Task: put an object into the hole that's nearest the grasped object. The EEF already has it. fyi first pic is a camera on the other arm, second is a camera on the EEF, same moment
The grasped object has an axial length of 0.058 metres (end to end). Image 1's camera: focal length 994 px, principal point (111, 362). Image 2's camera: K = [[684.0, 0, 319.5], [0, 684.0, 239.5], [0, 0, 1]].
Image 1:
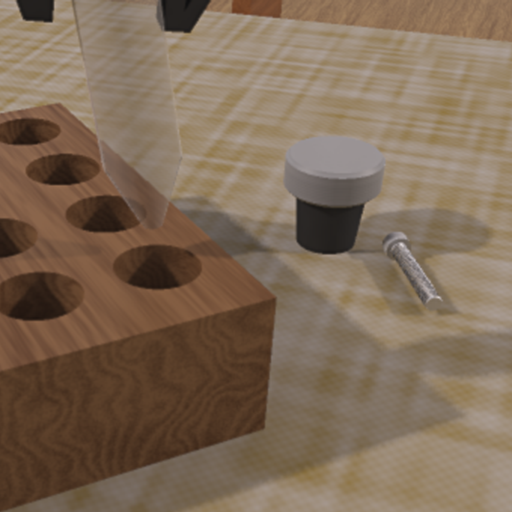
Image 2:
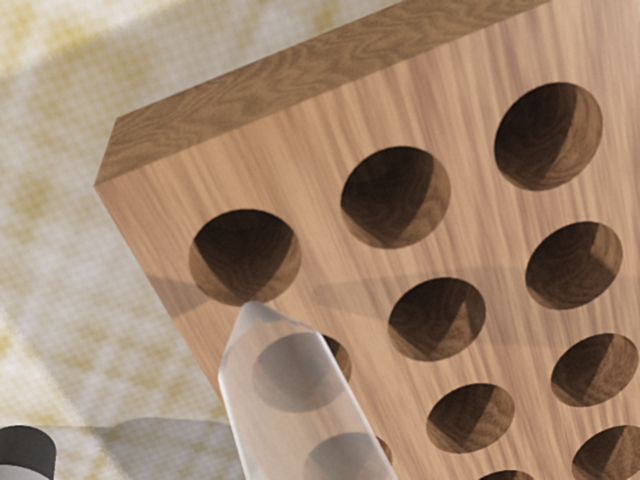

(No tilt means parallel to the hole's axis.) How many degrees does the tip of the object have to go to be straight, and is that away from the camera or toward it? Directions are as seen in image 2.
1.6°, away from the camera

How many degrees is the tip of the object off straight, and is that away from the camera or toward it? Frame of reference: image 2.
1.6°, toward the camera

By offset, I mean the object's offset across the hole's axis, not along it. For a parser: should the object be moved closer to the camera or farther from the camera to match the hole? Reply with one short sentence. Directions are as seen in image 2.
It should be moved closer to the camera.

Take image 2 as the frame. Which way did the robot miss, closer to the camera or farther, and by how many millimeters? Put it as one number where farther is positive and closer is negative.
+5.3 mm

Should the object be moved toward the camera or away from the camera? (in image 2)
toward the camera

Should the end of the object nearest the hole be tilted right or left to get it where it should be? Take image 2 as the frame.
right

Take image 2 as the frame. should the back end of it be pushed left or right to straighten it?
left

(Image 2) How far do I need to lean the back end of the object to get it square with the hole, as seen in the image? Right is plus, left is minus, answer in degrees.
-8.6°
